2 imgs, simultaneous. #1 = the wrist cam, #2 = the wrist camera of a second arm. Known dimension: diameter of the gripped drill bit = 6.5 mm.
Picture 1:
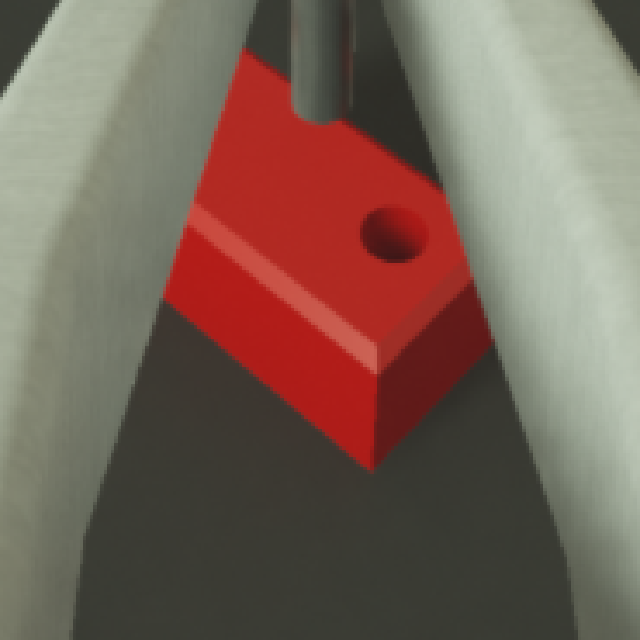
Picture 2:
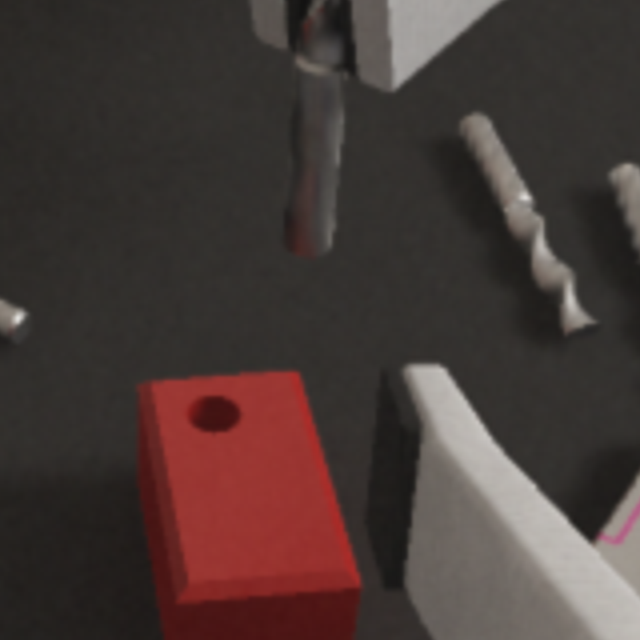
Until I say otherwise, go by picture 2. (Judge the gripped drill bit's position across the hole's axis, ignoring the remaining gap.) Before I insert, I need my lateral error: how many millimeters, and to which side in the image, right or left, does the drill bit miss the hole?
11.3 mm, right

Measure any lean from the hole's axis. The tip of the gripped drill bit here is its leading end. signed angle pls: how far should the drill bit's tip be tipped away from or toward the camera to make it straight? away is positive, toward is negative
-2°

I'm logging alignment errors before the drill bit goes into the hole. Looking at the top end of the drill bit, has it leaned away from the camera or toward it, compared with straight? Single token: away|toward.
toward
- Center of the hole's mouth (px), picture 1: [394, 234]
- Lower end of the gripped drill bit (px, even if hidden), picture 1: [321, 104]
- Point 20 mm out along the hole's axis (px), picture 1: [401, 125]
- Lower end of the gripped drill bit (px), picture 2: [306, 245]
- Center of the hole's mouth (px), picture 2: [213, 413]
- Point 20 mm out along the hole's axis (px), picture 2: [218, 308]
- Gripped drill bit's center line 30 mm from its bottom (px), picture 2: [322, 52]
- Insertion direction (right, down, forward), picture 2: [0.02, 0.75, 0.66]
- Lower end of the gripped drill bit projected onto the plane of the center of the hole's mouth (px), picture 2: [291, 418]
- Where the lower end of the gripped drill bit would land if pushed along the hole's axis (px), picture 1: [317, 282]

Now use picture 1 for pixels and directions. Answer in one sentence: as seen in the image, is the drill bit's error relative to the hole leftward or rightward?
Its error is leftward.

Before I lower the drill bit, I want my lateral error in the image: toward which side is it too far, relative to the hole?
The left.
